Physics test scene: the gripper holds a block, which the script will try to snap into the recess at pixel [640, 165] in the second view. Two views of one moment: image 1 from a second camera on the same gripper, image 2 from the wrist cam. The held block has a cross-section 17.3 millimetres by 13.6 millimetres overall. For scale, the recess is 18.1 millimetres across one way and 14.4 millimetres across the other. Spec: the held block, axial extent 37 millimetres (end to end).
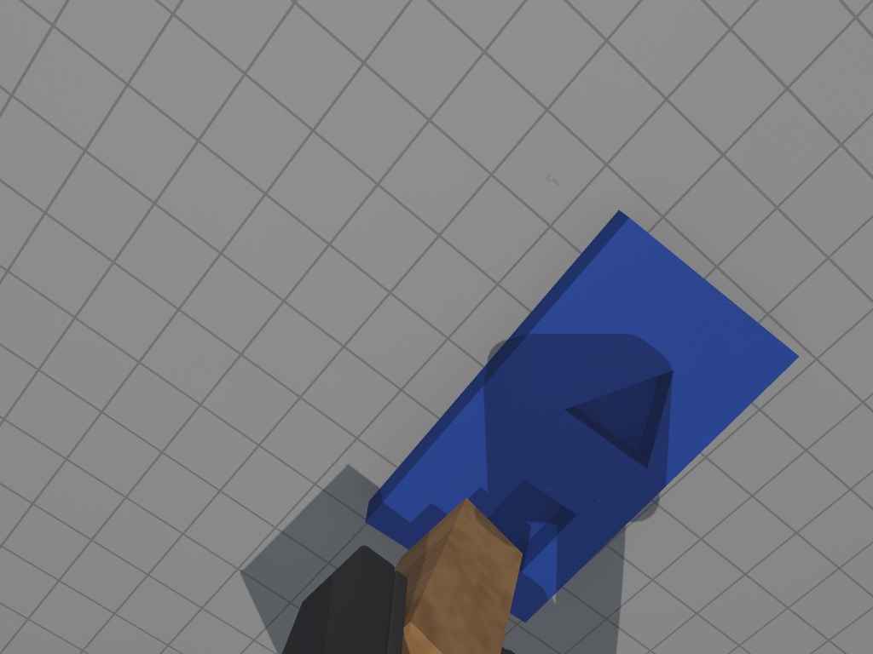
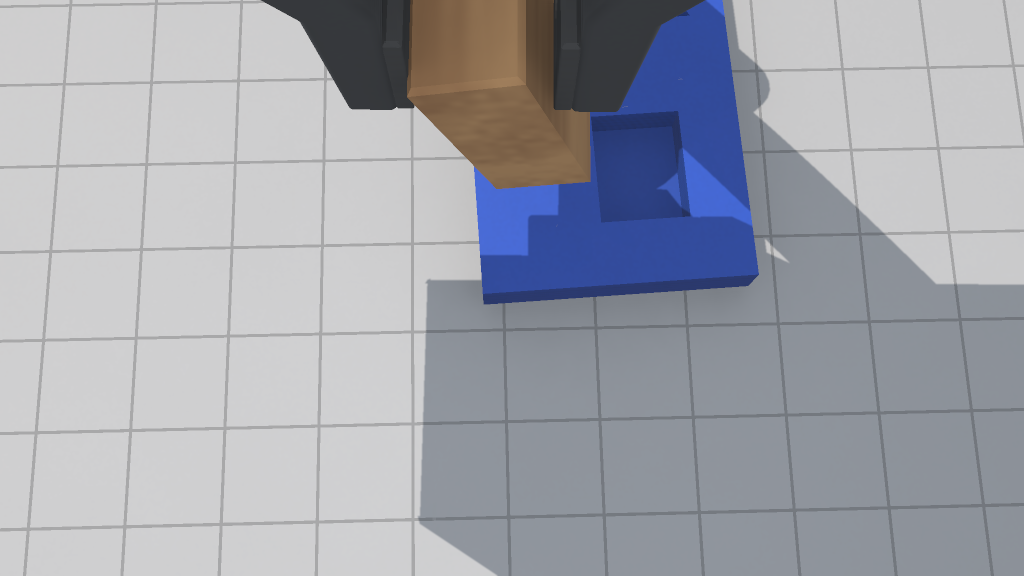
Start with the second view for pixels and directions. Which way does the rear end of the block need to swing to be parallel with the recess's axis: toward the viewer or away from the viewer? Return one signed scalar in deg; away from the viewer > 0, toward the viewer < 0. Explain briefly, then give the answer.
Tip at (544, 128)
30 mm back along its center line: (483, 41)
If it were straight, that would be at (553, 29)
The difference has a component of 22.3 px toward the viewer
At about 7.94 px/mm, that's 22.3 / 7.94 = 2.8 mm
Its rear end leans asin(2.8 / 30) = 5° that way, so its tip points away from the viewer
Answer: 5
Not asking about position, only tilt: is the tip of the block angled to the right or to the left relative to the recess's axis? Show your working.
Tip at (544, 128)
30 mm back along its center line: (483, 41)
If it were straight, that would be at (553, 29)
The difference has a component of 66.4 px to the left
At about 8.61 px/mm, that's 66.4 / 8.61 = 7.7 mm
Its rear end leans asin(7.7 / 30) = 15° that way, so its tip points to the right
Answer: Right
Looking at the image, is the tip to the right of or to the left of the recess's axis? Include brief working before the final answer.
Tip at (544, 128), recess at (640, 165)
Gap along the axis ≈ 20.5 mm
Pushed straight in, it lands at (539, 177)
Its miss has a component of 95.8 px to the left
Scale that way ≈ 6.21 px/mm
Offset = 95.8 / 6.21 = 15.4 mm
Answer: Left
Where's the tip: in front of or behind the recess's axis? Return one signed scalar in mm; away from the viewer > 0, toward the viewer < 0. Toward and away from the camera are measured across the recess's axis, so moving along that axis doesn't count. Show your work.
The second view: tip at (544, 128), recess at (640, 165)
The first view: tip at (461, 553), recess at (522, 526)
Let g be the gap along the axis, d the offset away from the second view's camera, and s the offset to the right in the second view
s ≈ -15.4 mm
In the second view it looks 0.6 mm out along the axis: 0.37 g + 0.92 d + 0.11 s = 0.6
In the first view it looks 2.9 mm out along the axis: 0.6 g - 0.33 d + 0.73 s = 2.9
Solving: g = 20.4 mm, d = -5.7 mm
Answer: -5.7
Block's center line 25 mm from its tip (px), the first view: (426, 641)
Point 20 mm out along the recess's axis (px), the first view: (535, 594)
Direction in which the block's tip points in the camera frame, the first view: [0.23, -0.18, 0.95]
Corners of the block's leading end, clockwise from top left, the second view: (503, 80), (585, 72), (586, 178), (502, 185)
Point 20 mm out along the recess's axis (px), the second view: (657, 117)
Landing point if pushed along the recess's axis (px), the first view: (458, 488)
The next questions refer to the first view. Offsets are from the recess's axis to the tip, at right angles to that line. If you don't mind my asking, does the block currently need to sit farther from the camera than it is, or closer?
farther
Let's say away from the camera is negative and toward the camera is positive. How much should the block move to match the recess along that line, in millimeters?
-10.9 mm
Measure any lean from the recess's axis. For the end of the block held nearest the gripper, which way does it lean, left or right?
left
